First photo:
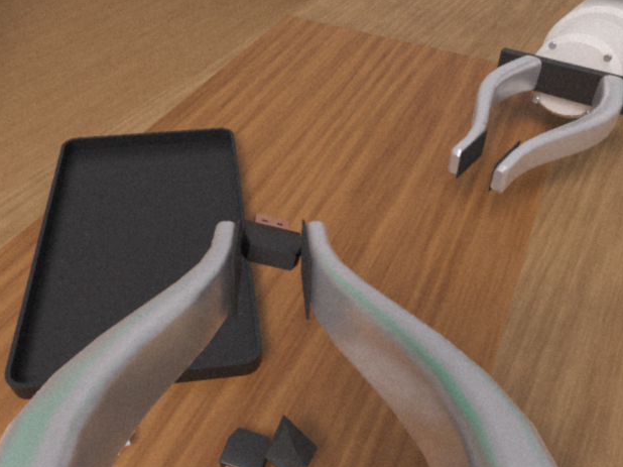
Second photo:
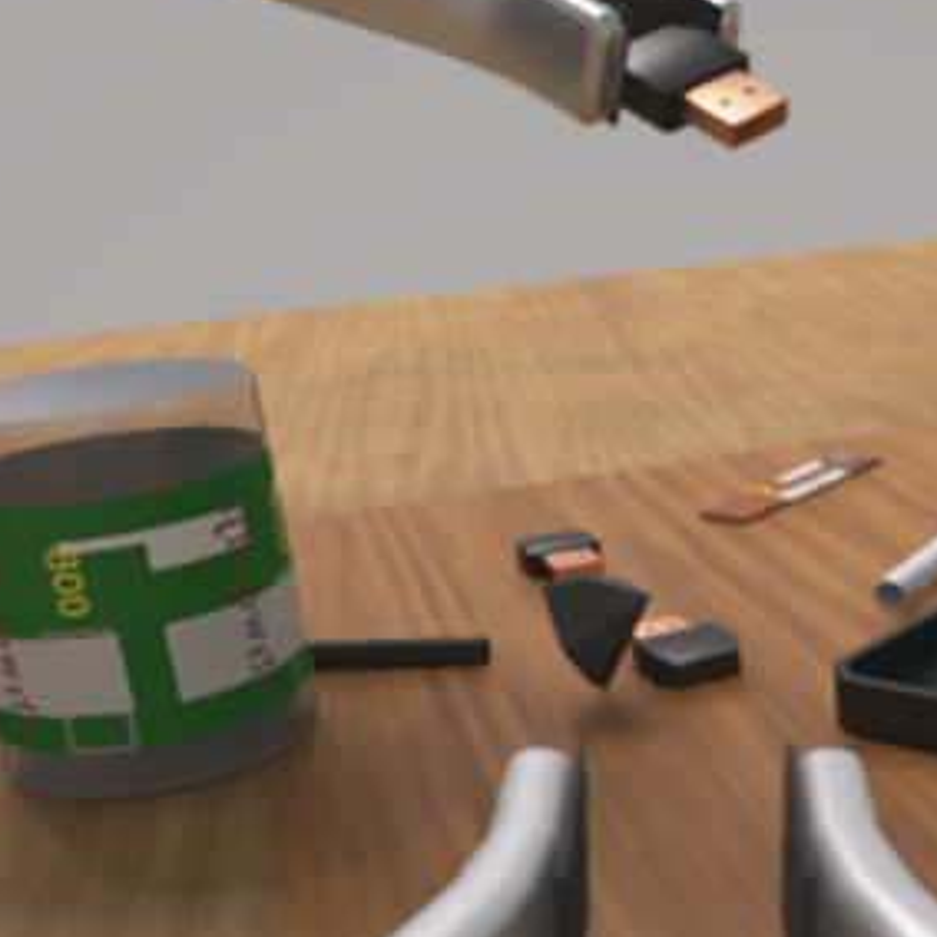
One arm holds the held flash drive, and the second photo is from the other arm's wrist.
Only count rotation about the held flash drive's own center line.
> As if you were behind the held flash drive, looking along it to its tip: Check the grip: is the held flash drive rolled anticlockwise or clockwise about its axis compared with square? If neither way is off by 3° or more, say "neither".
clockwise
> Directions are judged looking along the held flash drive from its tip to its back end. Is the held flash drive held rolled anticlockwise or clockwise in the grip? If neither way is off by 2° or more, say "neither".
anticlockwise
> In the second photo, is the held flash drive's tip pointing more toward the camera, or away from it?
toward
